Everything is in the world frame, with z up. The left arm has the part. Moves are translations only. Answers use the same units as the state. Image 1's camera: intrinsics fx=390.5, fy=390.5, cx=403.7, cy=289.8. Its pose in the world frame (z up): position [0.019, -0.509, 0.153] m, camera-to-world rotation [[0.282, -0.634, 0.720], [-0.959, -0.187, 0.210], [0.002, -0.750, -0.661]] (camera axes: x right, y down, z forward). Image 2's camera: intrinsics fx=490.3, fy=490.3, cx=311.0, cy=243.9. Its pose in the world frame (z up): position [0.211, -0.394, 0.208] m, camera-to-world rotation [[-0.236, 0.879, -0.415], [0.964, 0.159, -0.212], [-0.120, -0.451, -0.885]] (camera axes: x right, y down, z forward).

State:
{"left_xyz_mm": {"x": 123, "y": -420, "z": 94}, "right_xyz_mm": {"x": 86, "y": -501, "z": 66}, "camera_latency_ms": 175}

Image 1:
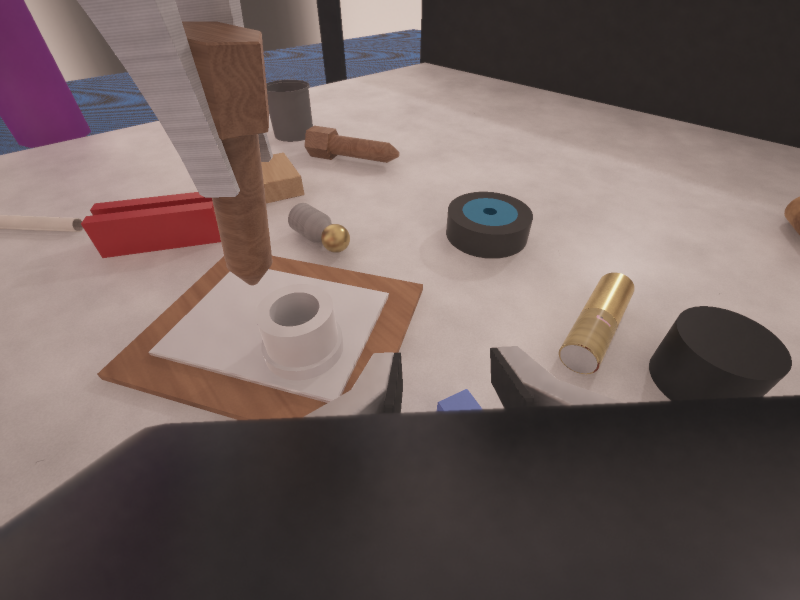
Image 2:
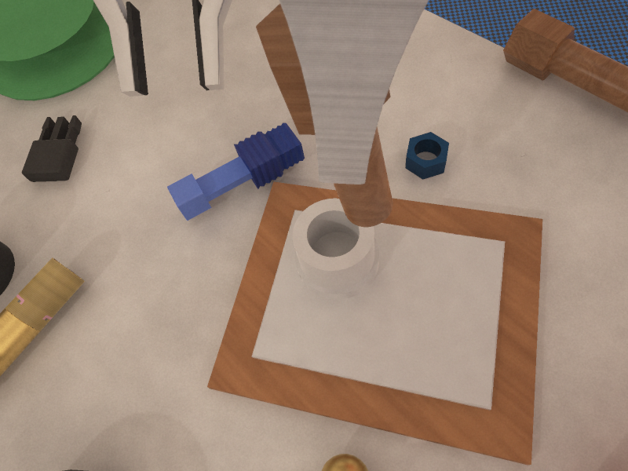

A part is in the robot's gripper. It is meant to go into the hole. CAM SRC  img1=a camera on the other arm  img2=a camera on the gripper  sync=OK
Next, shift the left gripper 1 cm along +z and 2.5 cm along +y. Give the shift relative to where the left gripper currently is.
{"x": 0, "y": 25, "z": 10}
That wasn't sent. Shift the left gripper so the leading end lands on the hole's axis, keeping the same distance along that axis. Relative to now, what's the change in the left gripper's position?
{"x": 2, "y": -16, "z": 0}
